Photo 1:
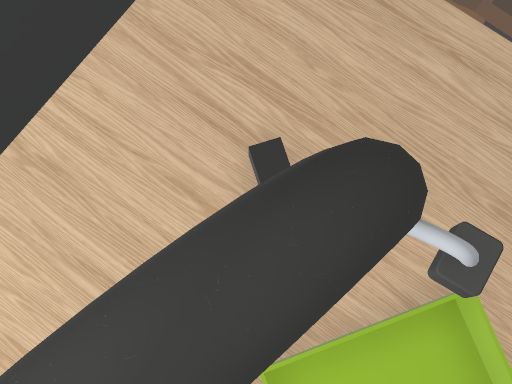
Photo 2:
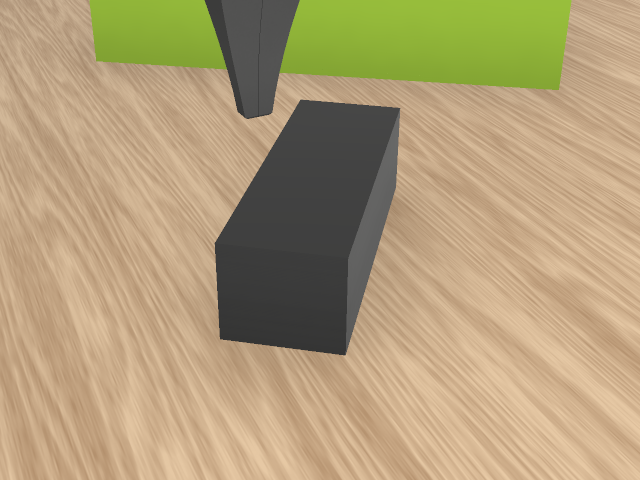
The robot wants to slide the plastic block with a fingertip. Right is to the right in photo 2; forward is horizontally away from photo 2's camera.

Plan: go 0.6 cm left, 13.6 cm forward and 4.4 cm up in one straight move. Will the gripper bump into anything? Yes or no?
Yes
